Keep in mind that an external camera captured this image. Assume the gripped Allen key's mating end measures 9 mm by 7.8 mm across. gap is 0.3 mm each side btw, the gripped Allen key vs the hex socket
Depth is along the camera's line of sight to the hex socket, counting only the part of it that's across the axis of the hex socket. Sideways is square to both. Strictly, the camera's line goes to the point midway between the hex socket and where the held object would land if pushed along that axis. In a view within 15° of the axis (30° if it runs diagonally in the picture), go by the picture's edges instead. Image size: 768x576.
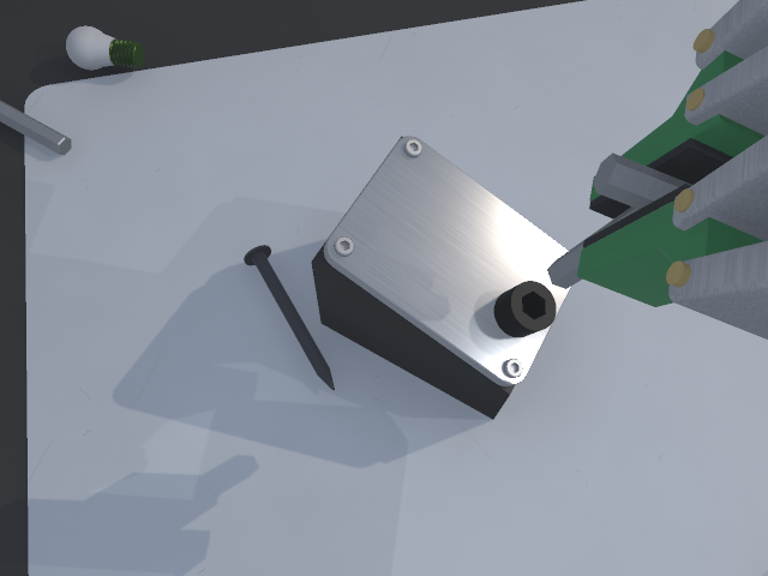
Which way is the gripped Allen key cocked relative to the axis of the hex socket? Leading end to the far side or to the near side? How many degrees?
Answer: Far side, 1°

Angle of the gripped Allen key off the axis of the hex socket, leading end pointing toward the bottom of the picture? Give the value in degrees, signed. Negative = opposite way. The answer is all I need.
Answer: 4

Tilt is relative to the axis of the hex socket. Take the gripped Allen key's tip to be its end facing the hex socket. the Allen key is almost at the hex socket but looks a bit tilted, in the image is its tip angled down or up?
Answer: its tip is angled down.

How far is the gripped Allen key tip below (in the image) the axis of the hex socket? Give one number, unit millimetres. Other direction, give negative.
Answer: -4.8

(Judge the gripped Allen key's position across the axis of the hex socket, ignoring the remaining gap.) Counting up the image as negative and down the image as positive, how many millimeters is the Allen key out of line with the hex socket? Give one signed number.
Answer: -4.8 mm

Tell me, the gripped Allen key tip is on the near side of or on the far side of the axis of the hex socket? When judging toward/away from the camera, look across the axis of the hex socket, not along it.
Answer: Near side

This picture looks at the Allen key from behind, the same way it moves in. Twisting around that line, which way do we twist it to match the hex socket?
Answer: Clockwise.
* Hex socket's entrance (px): (533, 305)
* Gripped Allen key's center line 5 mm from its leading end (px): (569, 269)
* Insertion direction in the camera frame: [-0.31, 0.26, 0.92]
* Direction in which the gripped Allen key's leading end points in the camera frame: [-0.26, 0.31, 0.91]
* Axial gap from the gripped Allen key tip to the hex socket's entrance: 23.6 mm
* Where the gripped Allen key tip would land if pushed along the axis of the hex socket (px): (519, 295)
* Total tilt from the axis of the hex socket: 4°
